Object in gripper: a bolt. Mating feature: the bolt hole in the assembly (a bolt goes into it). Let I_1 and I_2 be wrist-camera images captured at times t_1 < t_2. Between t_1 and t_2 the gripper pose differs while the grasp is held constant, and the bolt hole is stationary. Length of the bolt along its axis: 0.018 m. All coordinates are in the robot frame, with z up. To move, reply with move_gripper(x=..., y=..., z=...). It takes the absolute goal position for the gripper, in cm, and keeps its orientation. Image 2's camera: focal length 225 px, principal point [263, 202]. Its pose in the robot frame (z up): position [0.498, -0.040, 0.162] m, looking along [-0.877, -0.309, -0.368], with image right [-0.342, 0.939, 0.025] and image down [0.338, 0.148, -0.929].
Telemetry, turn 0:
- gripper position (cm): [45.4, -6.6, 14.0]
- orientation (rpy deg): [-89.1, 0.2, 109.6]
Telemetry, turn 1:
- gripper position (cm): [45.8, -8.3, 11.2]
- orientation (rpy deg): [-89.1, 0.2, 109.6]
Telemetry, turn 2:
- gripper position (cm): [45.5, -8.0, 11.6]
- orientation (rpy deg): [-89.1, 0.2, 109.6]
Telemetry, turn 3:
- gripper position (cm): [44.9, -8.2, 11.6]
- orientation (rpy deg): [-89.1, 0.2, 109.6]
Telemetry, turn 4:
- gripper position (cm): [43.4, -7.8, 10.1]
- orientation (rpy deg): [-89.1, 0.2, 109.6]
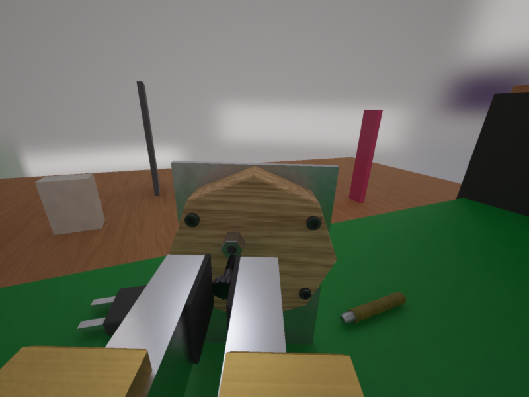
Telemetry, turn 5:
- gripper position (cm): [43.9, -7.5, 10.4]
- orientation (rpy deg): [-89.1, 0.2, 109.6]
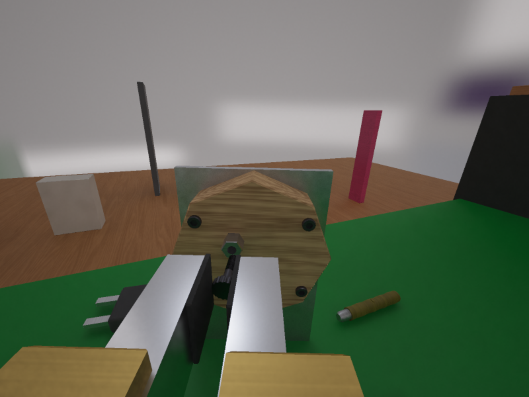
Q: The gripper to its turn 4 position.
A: move_gripper(x=43.4, y=-7.8, z=10.1)
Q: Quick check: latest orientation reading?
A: [-89.1, 0.2, 109.6]
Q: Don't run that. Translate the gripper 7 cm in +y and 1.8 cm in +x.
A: move_gripper(x=45.7, y=-0.5, z=10.4)
